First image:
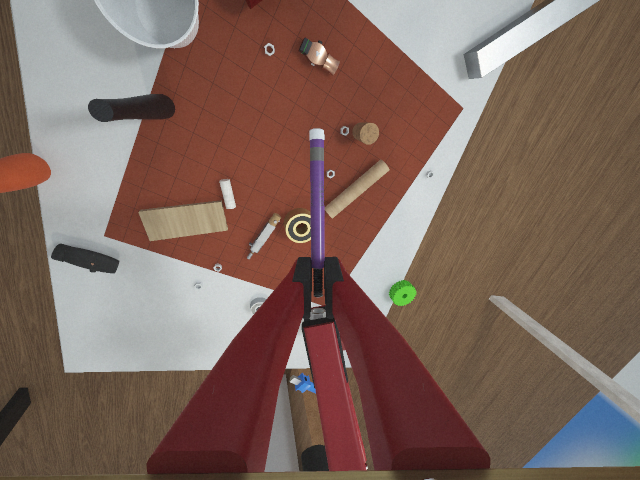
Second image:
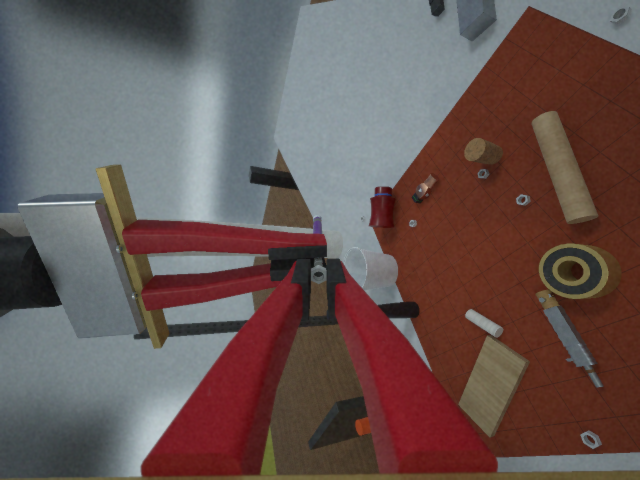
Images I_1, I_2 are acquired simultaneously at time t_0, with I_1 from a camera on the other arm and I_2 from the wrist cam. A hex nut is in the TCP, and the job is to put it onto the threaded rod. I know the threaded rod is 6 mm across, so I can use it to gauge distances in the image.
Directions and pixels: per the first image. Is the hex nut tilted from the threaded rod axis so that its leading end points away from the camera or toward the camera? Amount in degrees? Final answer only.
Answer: 0°
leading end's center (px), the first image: (318, 310)
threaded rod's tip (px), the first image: (318, 295)
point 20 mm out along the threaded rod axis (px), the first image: (318, 326)
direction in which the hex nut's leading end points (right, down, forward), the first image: [-0.01, -0.99, -0.13]
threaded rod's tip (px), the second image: (318, 265)
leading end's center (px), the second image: (318, 272)
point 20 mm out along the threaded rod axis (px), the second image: (318, 281)
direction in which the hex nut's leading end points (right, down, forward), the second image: [-0.02, -0.39, 0.92]
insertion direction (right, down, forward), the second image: [-0.02, -0.39, 0.92]
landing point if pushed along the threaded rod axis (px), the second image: (318, 265)
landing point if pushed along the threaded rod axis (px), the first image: (318, 295)
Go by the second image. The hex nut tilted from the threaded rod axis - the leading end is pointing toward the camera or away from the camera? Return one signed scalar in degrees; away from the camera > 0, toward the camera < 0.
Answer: 0
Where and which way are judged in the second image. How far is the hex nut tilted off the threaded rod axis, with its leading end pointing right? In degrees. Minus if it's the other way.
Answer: 0
